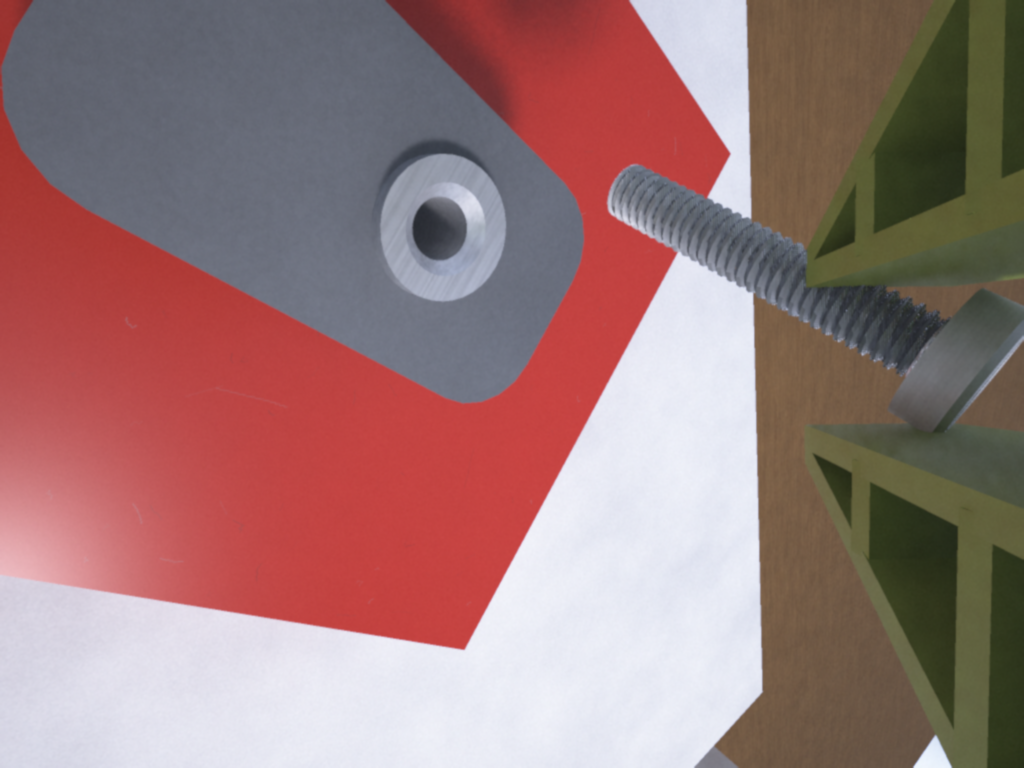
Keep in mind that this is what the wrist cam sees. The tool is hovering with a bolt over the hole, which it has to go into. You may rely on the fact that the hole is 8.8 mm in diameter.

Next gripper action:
Swing the bolt's tail end 19 deg up in the image and 10 deg toward the camera, pivoting on its leading end. Move the bolt 7.8 mm down in the image and 22.4 mm toward the camera. Then slide it straight in.
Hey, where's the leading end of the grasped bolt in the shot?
(625, 190)
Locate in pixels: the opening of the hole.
(447, 230)
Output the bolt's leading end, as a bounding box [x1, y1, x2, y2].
[606, 163, 643, 215]
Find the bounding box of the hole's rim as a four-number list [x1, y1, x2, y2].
[418, 197, 474, 262]
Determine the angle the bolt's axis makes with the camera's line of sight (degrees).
57 deg
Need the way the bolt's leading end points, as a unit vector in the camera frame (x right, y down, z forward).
[-0.65, -0.55, 0.53]
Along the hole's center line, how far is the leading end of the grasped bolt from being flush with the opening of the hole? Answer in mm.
10.9 mm
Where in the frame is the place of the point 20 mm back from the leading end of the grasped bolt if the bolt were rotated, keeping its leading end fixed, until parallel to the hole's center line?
(747, 196)
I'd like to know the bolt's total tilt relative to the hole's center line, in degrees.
21 deg
